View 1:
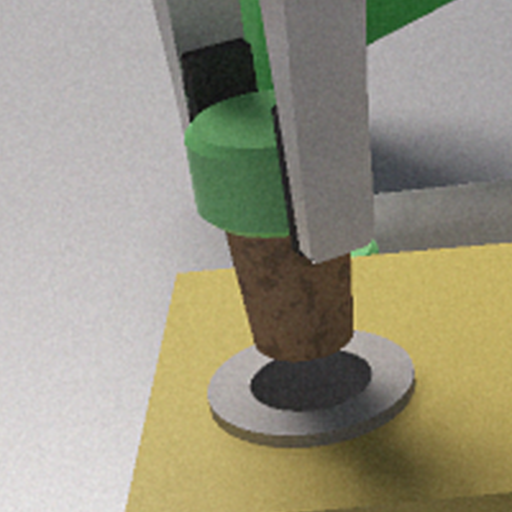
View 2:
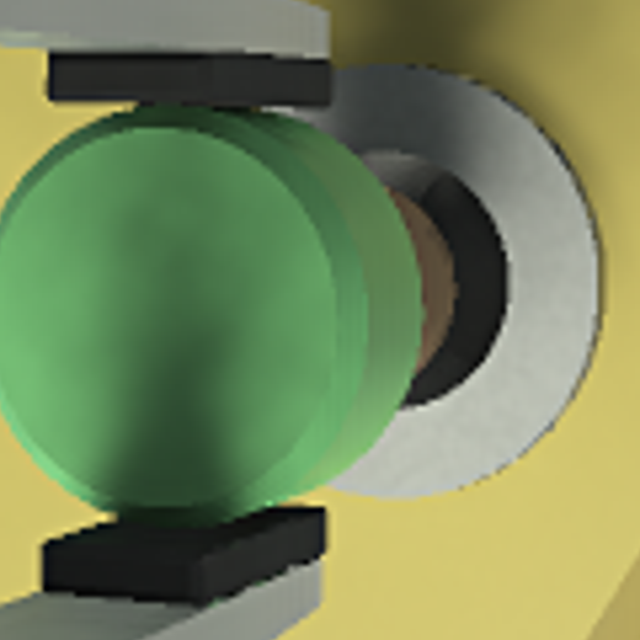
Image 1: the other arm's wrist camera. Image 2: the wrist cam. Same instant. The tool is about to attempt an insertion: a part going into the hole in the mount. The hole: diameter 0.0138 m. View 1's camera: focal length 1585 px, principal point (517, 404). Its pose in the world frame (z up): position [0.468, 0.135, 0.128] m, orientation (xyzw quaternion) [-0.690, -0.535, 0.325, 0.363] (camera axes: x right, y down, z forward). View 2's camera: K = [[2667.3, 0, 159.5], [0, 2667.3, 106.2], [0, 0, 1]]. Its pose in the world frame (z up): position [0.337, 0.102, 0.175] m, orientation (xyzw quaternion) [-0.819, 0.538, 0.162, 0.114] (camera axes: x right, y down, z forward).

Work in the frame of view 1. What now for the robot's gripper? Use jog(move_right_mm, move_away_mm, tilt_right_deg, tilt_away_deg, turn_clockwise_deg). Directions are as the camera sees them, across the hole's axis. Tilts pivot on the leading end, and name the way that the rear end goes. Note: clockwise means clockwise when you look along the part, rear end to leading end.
jog(0.1, 0.0, 0, 0, 0)
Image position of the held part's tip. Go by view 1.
(304, 336)
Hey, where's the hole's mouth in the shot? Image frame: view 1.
(311, 379)
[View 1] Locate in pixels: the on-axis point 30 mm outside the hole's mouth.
(274, 128)
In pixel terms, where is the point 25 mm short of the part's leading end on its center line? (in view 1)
(272, 123)
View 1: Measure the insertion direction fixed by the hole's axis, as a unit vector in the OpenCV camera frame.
[0.06, 0.85, 0.52]
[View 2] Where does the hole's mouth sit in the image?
(384, 280)
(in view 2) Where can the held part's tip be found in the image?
(352, 287)
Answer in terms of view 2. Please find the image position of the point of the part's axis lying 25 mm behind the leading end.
(164, 316)
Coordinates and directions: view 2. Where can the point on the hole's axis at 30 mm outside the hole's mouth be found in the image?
(167, 314)
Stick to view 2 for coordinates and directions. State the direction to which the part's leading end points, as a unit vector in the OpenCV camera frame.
[0.39, 0.01, 0.92]
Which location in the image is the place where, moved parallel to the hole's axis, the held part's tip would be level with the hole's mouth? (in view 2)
(385, 282)
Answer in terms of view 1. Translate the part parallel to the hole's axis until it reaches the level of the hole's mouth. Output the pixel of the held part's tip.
(310, 379)
